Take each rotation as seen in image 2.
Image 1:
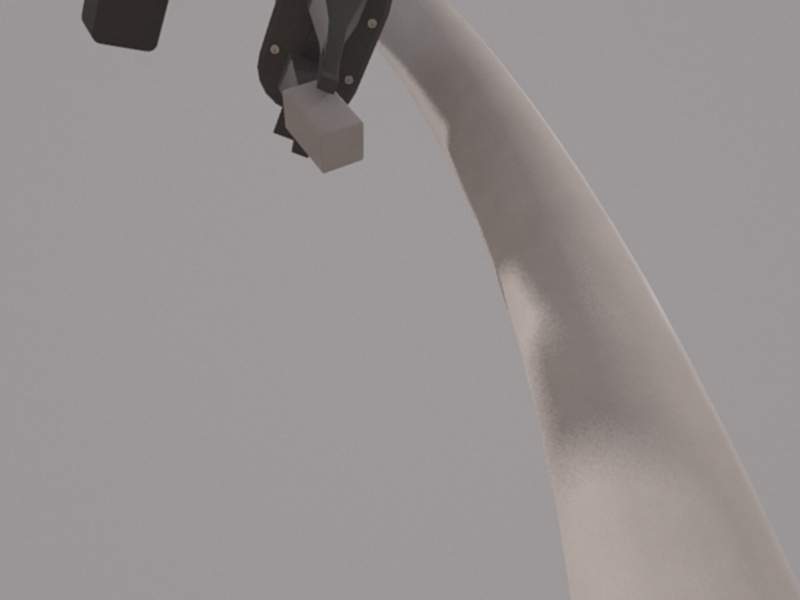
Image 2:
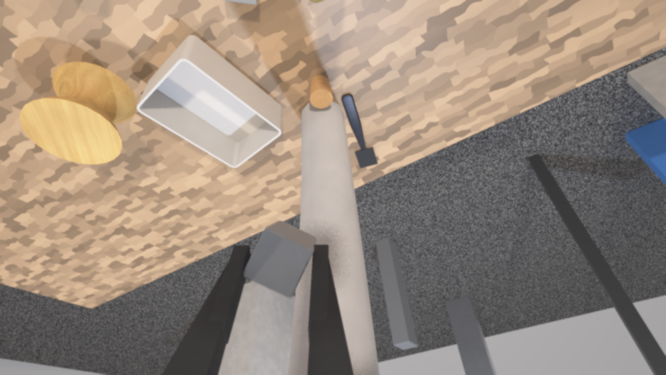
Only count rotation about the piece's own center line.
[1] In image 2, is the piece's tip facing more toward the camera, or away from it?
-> away
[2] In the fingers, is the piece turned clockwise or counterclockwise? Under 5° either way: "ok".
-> clockwise
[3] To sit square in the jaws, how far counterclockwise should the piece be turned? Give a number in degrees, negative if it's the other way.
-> +26
